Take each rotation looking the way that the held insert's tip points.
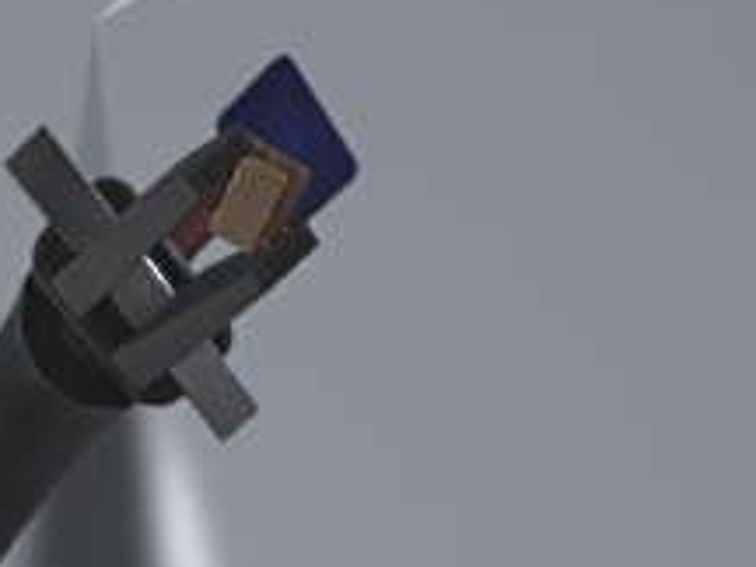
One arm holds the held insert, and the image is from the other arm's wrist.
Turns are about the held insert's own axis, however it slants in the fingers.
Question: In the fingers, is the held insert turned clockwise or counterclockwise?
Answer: clockwise
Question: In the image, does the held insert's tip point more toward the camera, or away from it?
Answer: toward
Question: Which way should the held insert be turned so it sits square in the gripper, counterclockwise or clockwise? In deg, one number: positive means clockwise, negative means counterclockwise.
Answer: -24
